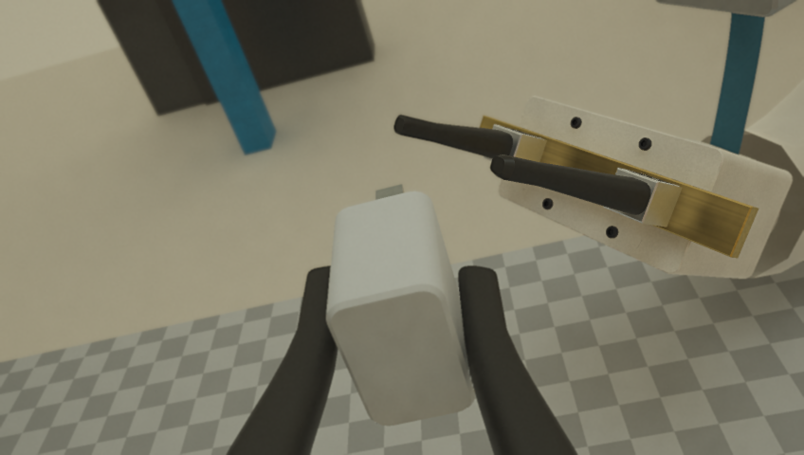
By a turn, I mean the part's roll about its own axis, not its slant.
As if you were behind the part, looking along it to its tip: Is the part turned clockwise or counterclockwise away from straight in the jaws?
counterclockwise
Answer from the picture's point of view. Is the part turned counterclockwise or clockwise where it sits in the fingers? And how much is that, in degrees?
15 degrees counterclockwise
